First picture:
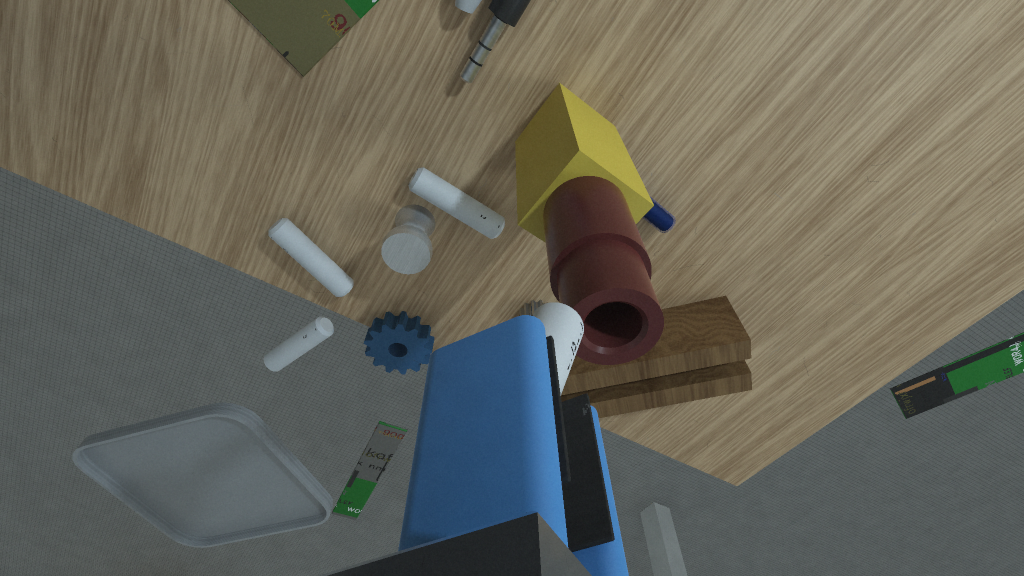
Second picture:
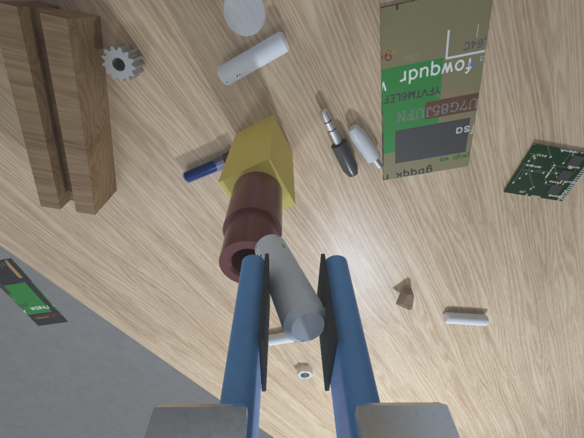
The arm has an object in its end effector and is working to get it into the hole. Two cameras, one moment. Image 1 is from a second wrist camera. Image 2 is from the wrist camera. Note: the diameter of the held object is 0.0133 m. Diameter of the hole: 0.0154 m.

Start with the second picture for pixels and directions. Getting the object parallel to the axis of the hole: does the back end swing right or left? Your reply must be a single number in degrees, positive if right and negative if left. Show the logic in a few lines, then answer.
Leading end at (269, 247)
50 mm back along its center line: (306, 323)
If it were straight, that would be at (263, 356)
The difference has a component of 37.4 px right
At about 3.5 px/mm, that's 37.4 / 3.5 = 10.7 mm
Its back end leans asin(10.7 / 50) = 12° that way, so its leading end points left
So: -12
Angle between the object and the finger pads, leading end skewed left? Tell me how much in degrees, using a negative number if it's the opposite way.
14
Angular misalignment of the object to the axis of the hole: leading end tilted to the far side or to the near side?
far side
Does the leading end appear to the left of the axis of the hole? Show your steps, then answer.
Leading end at (269, 247), hole at (248, 263)
Gap along the axis ≈ 1.7 mm
Pushed straight in, it lands at (270, 244)
Its miss has a component of 19.9 px right
Scale that way ≈ 2.32 px/mm
Offset = 19.9 / 2.32 = 8.6 mm
So: no
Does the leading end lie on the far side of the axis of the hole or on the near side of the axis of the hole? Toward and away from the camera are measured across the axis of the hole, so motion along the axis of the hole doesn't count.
near side
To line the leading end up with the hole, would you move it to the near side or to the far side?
far side
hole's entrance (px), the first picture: (613, 328)
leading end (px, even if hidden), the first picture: (559, 321)
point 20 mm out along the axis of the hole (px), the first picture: (627, 385)
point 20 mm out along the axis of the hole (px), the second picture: (243, 298)
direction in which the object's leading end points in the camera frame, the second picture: [-0.26, -0.35, 0.90]
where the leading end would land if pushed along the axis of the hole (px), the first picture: (558, 317)
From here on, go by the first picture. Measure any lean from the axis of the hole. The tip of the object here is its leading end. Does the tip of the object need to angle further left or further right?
Further left
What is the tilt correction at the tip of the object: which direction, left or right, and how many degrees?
Left, 16°
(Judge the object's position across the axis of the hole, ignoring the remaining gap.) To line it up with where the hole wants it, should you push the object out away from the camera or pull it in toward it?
Push out
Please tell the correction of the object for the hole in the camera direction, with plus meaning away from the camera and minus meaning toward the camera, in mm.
+6.8 mm
